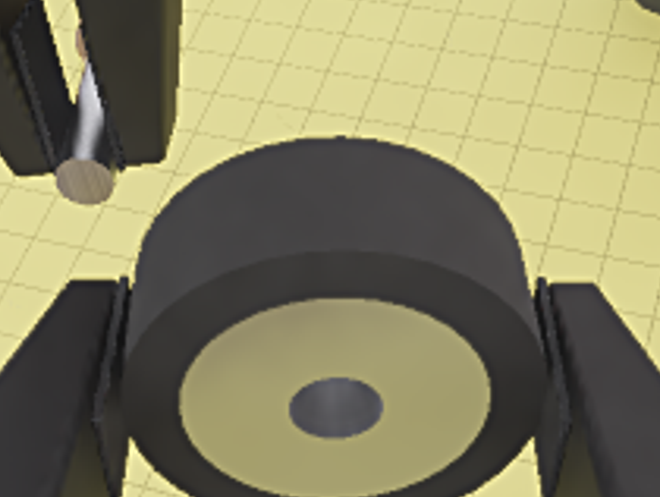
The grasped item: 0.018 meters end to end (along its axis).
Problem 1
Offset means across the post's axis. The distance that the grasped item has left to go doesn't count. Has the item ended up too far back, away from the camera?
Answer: No
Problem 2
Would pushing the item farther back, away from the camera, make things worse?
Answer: No
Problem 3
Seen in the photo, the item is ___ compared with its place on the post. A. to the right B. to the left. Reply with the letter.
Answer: A
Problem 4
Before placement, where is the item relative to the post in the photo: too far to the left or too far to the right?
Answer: It's too far to the right.
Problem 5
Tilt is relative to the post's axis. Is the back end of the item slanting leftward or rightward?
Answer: It slants rightward.
